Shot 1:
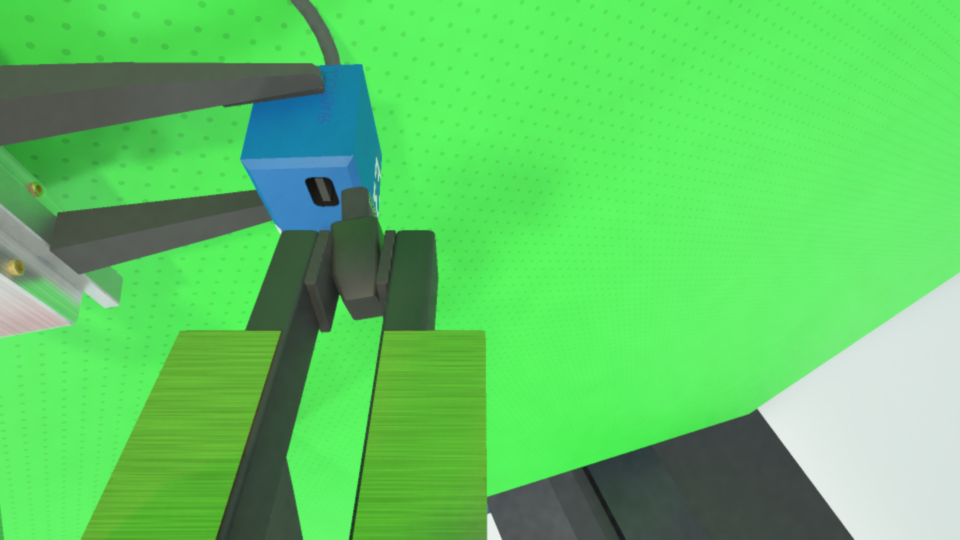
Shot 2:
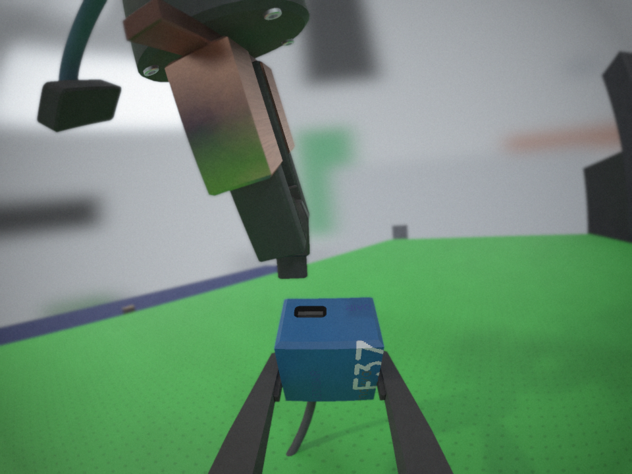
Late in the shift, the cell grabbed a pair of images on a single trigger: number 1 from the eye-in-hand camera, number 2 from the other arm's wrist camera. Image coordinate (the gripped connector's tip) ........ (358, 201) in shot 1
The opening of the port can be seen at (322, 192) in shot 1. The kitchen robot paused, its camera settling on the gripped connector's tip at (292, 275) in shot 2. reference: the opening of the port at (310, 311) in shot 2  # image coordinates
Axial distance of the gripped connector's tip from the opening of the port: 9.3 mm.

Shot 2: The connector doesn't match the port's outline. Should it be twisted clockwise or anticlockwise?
clockwise
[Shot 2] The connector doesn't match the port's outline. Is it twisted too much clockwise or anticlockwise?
anticlockwise
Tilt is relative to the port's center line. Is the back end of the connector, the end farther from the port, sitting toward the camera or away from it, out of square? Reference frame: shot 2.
Away from it
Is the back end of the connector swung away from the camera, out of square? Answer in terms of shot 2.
Yes
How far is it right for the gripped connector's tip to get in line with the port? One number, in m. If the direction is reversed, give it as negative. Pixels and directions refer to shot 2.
0.0057
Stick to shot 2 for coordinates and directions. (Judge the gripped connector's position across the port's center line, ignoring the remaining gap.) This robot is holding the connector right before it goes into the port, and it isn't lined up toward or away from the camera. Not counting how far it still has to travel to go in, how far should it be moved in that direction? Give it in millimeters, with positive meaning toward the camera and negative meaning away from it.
+12.4 mm
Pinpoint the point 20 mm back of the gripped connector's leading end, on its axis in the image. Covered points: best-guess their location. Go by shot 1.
(362, 270)
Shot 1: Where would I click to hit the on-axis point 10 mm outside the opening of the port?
(318, 222)
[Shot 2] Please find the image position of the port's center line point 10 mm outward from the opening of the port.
(308, 290)
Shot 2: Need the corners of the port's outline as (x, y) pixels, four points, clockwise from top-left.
(295, 305), (326, 305), (326, 317), (293, 317)
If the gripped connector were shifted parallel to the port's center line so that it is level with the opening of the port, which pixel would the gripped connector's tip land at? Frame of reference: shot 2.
(294, 294)
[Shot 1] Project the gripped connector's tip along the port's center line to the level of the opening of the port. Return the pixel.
(361, 173)
